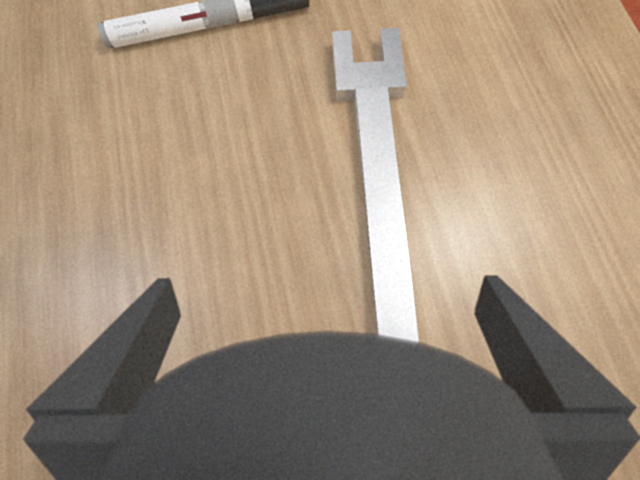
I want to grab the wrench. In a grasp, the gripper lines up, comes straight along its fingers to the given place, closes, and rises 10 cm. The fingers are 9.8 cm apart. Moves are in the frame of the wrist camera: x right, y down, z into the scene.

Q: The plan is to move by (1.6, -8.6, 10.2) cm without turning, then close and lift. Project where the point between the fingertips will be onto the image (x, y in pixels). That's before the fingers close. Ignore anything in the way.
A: (350, 124)

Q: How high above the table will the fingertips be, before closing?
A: 1.6 cm

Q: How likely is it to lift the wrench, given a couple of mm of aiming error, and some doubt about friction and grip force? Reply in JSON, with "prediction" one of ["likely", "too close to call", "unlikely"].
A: {"prediction": "too close to call"}
